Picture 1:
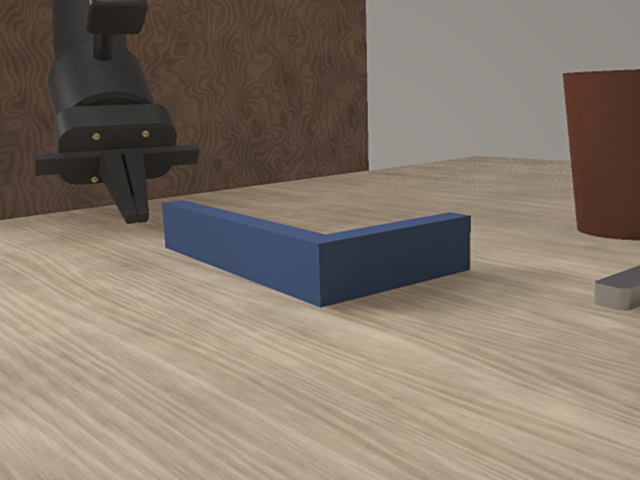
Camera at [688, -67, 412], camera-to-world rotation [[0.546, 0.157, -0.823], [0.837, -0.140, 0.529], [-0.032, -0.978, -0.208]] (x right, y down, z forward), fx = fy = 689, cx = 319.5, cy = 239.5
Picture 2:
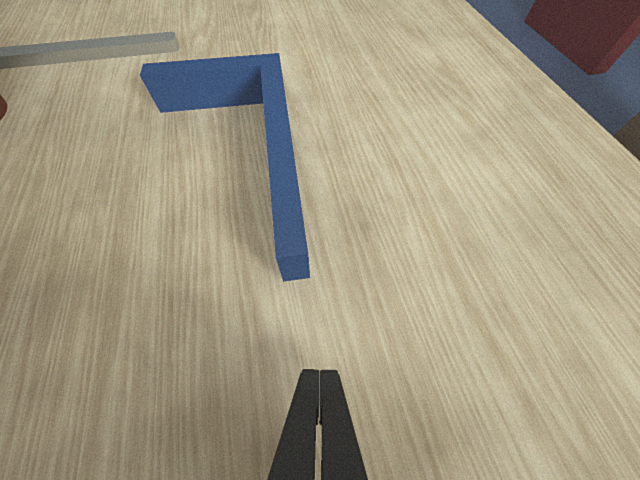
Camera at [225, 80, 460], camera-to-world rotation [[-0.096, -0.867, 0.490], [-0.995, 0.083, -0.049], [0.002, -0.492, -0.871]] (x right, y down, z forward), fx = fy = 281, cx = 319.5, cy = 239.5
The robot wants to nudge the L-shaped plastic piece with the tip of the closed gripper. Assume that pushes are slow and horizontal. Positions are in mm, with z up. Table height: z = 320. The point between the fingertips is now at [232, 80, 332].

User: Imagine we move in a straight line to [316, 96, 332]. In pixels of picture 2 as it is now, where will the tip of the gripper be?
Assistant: [276, 212]

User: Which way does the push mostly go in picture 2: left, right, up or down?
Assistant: up

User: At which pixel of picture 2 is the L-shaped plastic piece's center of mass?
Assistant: [254, 125]

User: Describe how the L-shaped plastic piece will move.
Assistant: It slides along with almost no turn.
